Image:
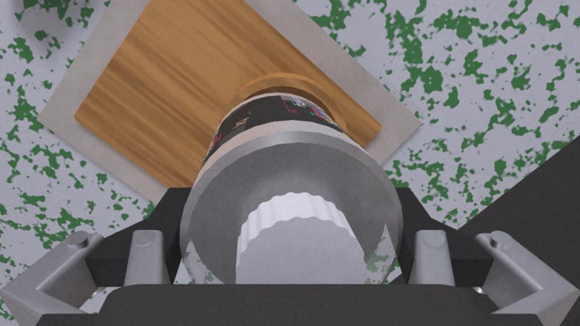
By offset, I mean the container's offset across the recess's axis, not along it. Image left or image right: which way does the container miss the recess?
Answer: Image left

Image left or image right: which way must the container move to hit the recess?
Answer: Image right

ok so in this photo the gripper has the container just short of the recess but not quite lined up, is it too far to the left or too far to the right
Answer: too far to the left

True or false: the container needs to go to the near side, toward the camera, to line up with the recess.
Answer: False

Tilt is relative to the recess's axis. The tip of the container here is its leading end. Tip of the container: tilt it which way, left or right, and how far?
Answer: 6° to the right
